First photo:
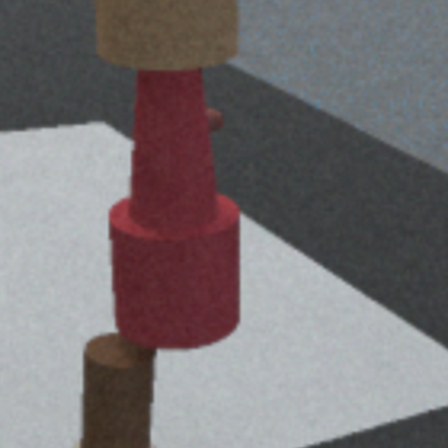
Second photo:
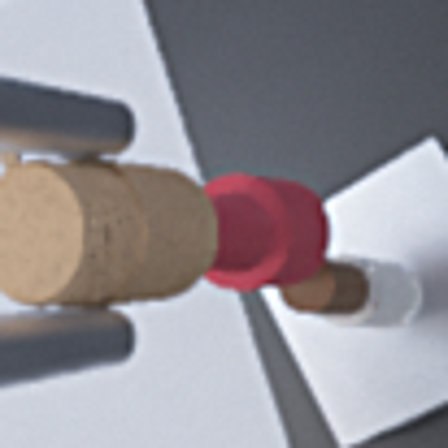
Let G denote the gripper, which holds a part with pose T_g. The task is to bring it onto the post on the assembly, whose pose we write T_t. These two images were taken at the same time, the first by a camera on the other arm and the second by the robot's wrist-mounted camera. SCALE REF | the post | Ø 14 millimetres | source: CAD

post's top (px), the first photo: (120, 349)
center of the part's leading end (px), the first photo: (177, 320)
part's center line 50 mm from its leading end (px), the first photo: (169, 72)
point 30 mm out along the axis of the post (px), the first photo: (127, 206)
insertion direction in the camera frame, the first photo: [-0.10, 0.87, 0.48]
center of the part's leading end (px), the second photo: (281, 233)
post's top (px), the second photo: (304, 284)
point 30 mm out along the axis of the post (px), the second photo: (246, 277)
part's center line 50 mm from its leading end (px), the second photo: (168, 233)
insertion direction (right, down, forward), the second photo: [0.59, 0.10, 0.80]
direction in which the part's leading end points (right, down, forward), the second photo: [0.59, 0.00, 0.81]
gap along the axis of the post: 4.0 mm
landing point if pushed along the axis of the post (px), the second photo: (288, 234)
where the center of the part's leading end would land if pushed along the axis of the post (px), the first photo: (175, 338)
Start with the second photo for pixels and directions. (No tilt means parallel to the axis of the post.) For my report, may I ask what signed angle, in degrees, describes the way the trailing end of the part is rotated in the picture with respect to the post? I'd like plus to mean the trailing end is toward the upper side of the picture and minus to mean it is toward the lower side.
-6°
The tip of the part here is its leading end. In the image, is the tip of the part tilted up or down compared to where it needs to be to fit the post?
up
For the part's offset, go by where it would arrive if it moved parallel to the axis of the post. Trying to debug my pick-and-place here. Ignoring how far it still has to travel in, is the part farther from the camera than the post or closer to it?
Farther
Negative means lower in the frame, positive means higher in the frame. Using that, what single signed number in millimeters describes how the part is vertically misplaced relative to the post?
+10.8 mm
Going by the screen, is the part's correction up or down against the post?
The correction is down on the screen.
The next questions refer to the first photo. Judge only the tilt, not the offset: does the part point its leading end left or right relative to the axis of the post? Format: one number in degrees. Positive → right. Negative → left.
6
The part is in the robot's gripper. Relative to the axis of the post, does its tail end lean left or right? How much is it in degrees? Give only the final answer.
left, 6°
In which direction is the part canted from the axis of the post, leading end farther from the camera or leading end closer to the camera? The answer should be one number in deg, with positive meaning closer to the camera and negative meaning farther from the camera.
-1
